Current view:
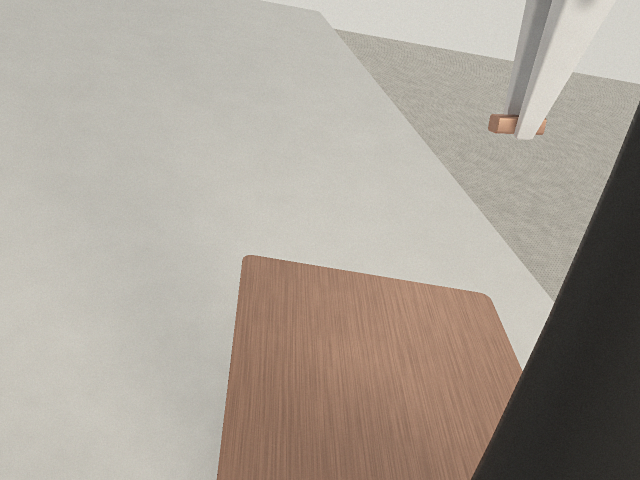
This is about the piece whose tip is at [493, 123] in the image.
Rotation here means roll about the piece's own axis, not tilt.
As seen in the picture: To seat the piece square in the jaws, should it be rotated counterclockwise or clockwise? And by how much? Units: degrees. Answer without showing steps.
Clockwise, 14°
